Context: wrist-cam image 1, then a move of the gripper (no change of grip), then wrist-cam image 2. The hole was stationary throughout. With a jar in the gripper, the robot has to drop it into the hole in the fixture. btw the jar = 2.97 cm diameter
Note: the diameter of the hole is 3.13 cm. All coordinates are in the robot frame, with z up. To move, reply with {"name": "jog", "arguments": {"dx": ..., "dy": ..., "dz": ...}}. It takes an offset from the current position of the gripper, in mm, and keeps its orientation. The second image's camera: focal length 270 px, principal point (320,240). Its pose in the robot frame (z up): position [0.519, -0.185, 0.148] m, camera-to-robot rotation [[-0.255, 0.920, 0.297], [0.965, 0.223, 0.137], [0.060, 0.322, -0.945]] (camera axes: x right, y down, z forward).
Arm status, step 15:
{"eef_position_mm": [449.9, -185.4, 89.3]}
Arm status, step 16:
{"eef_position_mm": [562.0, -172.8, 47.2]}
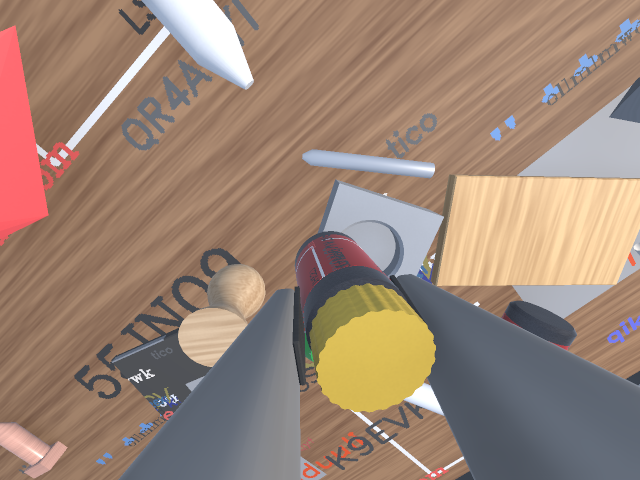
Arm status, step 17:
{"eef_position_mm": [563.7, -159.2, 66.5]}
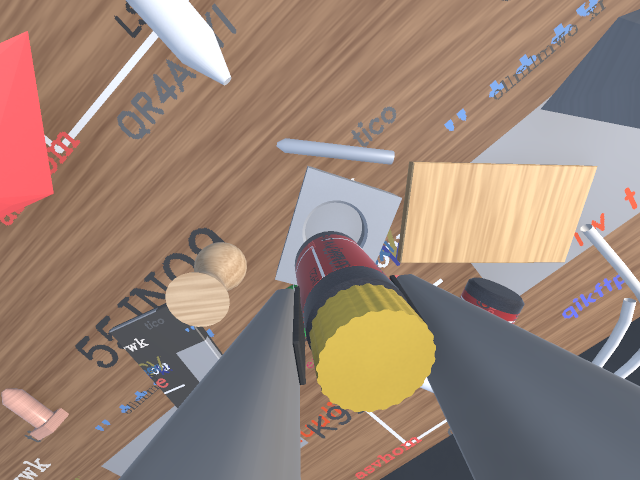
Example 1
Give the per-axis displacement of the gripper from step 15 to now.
[113.8, 26.2, -22.8]
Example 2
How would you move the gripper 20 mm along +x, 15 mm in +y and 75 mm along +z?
{"name": "jog", "arguments": {"dx": 20.0, "dy": 15.0, "dz": 75.0}}
